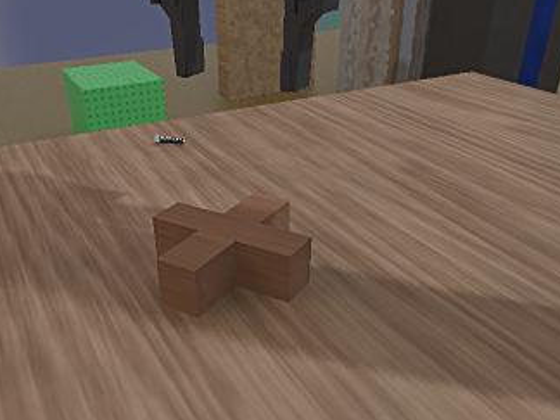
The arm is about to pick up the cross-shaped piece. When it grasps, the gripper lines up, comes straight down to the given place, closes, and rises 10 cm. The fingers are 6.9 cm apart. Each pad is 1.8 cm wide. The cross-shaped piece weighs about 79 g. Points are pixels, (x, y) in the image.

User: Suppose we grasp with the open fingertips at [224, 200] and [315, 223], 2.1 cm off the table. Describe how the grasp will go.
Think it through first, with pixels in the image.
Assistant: Way in: clear.
The fingers overlap it by 0.8 cm from their tips.
Width at the pads: 2.5 cm
Once gripped, the pads press on it head-on.
Weight: about 79 g
Center of mass: [229, 249], 4.5 cm horizontally from the middle of where it's gripped
The pads can hold that.
Answer: It's held firmly, and lifts cleanly.
